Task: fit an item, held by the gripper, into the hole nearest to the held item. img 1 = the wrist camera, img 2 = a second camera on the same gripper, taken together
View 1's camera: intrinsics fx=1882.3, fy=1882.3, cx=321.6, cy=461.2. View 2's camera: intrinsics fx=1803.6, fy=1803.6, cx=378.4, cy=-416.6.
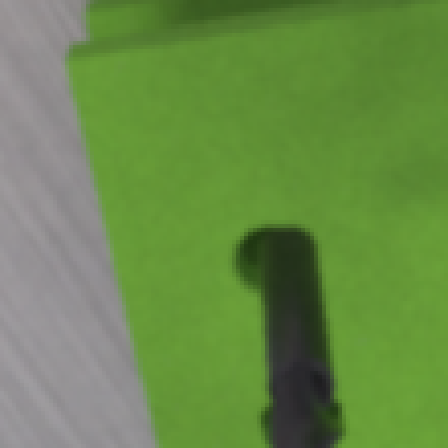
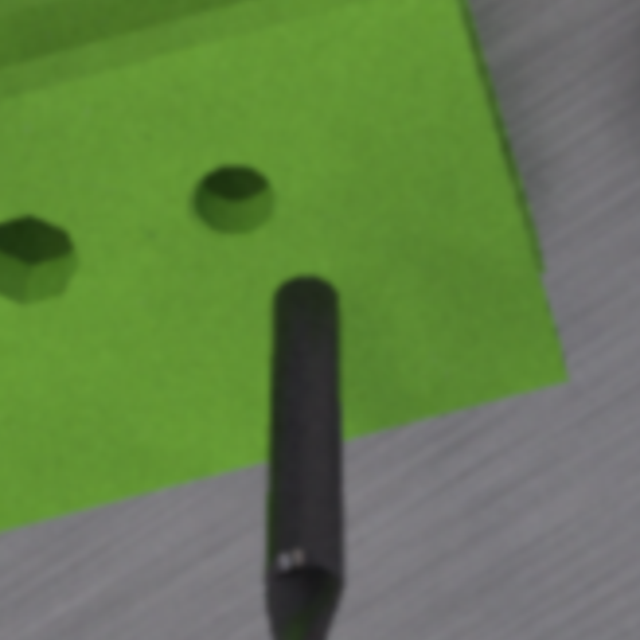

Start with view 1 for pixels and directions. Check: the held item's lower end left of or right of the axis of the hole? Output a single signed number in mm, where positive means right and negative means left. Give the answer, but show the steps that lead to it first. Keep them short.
Leading end at (287, 250), hole at (271, 261)
Gap along the axis ≈ 10.5 mm
Pushed straight in, it lands at (289, 205)
Its miss has a component of 15.2 px right
Scale that way ≈ 10.43 px/mm
Offset = 15.2 / 10.43 = 1.5 mm
Answer: 1.5
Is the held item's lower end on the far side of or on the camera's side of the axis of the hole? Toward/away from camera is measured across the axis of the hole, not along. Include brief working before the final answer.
View 1: leading end at (287, 250), hole at (271, 261)
View 2: leading end at (306, 297), hole at (234, 204)
Let g be the gap along the axis, d the offset away from view 1's camera, and s the offset to the right in view 1
s ≈ 1.5 mm
In view 1 it looks -1.1 mm out along the axis: 0.41 g + 0.91 d - 0.01 s = -1.1
In view 2 it looks 6.8 mm out along the axis: 0.58 g + 0.08 d + 0.81 s = 6.8
Solving: g = 10.4 mm, d = -5.9 mm
Answer: camera's side
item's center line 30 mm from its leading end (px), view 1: (304, 414)
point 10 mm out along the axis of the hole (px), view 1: (268, 305)
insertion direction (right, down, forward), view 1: [0.00, -0.50, 0.87]
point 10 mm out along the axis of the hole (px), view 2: (230, 282)
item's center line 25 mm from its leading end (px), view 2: (305, 570)
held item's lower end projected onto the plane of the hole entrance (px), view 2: (304, 214)
